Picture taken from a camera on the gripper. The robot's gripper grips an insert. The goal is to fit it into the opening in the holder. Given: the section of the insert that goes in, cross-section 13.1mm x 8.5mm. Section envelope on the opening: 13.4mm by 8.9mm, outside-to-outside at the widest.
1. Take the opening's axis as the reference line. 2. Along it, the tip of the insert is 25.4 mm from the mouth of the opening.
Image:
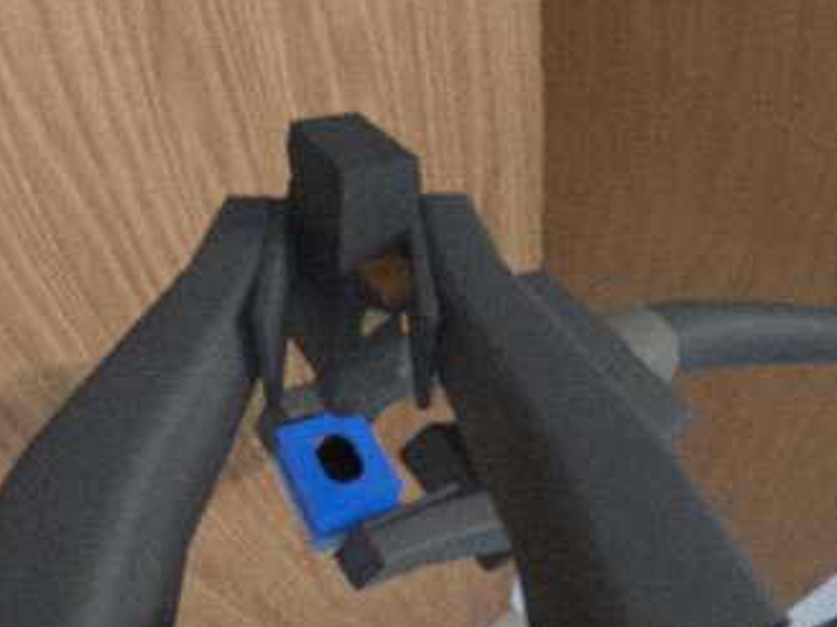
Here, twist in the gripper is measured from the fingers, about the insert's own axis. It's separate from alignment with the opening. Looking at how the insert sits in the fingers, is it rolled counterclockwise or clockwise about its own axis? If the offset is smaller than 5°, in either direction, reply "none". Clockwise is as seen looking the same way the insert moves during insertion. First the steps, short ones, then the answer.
Across its tip, its midline runs from (321, 403) to (357, 391)
Square in the fingers, that would run from (319, 396) to (359, 398)
So it's rolled about 27° counterclockwise
Final answer: Counterclockwise
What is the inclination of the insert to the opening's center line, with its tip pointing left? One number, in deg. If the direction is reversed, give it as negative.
-2
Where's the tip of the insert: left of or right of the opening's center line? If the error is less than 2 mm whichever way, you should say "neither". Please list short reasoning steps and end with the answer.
Tip at (339, 397), opening at (339, 457)
Gap along the axis ≈ 25.4 mm
Pushed straight in, it lands at (335, 452)
Its miss has a component of 4.4 px left
Scale that way ≈ 4.24 px/mm
Offset = 4.4 / 4.24 = 1.0 mm
Final answer: neither
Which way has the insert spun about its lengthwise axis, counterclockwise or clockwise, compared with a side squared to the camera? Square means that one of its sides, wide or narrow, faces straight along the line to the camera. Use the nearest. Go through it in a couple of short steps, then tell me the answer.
Across its tip, its midline runs from (321, 403) to (357, 391)
Square to the camera, that would run from (319, 396) to (359, 398)
So it's rolled about 28° counterclockwise
Final answer: Counterclockwise
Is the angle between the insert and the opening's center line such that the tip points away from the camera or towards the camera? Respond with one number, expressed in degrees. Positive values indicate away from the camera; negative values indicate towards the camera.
-10
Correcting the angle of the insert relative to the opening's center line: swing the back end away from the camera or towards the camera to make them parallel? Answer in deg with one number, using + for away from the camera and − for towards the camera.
-10
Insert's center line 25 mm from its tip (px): (343, 306)
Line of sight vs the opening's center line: 27°
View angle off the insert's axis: 42°
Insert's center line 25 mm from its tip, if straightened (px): (345, 323)
